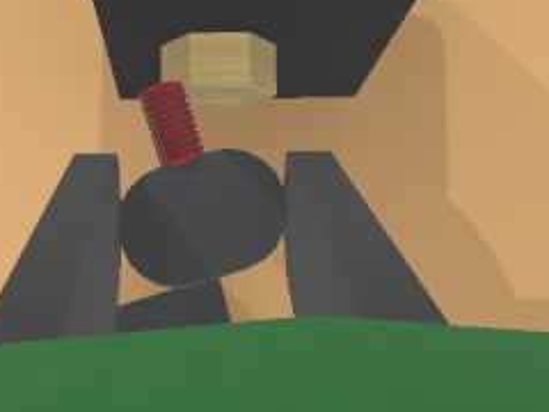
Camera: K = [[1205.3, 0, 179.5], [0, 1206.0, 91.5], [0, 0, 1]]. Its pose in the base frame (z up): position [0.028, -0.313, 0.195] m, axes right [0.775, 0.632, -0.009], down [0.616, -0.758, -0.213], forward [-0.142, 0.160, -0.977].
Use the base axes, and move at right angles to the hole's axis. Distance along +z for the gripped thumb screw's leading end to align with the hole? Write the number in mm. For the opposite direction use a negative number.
-10
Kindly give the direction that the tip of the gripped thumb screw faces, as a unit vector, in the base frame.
[-0.84, 0.54, -0.06]
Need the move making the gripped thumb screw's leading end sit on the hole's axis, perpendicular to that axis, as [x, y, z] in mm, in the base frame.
[5.9, 4.9, -9.5]
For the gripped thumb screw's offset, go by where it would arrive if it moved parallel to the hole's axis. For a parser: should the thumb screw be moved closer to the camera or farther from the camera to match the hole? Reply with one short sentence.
It should be moved farther from the camera.
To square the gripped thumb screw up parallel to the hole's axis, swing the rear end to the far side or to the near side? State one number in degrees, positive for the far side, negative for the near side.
4
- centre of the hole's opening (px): (219, 97)
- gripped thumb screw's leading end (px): (160, 89)
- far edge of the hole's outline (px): (218, 102)
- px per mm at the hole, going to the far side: 1.6
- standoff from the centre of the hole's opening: 1 mm
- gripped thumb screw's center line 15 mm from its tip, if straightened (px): (161, 209)
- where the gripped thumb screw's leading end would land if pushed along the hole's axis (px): (160, 82)
